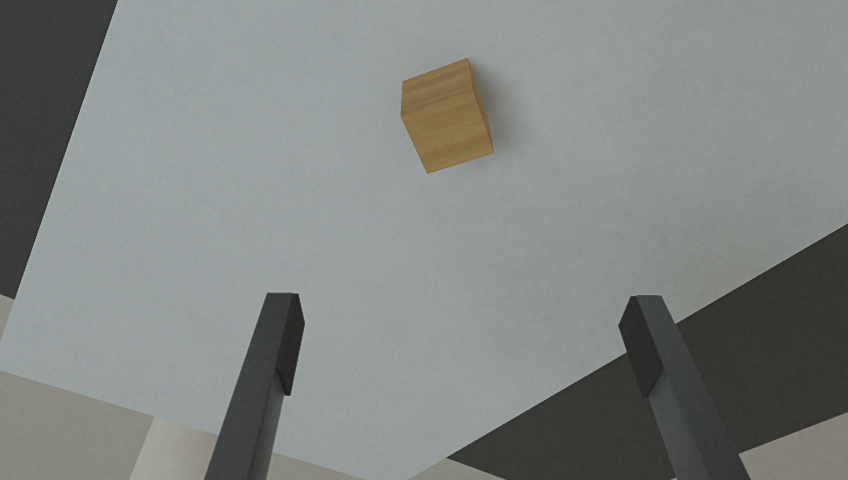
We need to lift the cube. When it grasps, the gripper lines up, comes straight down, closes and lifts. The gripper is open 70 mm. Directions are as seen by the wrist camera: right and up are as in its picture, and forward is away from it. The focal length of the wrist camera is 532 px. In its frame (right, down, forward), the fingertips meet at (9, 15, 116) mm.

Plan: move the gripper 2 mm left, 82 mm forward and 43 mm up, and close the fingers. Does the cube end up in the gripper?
No

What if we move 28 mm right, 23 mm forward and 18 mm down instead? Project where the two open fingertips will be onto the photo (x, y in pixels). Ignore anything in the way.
(431, 366) and (698, 367)

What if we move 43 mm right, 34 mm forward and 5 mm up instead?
(484, 273) and (732, 275)

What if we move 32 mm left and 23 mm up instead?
(155, 202) and (477, 205)

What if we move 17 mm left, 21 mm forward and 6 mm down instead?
(256, 320) and (529, 321)

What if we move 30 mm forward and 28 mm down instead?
(327, 395) and (583, 397)

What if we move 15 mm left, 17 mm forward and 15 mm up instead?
(258, 239) and (539, 241)

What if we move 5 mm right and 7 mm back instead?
(319, 312) and (663, 315)

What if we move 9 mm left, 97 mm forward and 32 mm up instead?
(335, 197) and (510, 199)
